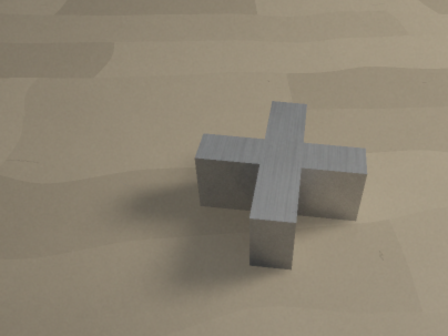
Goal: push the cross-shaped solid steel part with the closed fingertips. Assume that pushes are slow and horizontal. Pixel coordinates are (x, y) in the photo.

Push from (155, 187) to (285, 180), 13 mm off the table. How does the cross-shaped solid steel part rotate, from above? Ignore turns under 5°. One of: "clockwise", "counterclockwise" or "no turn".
no turn
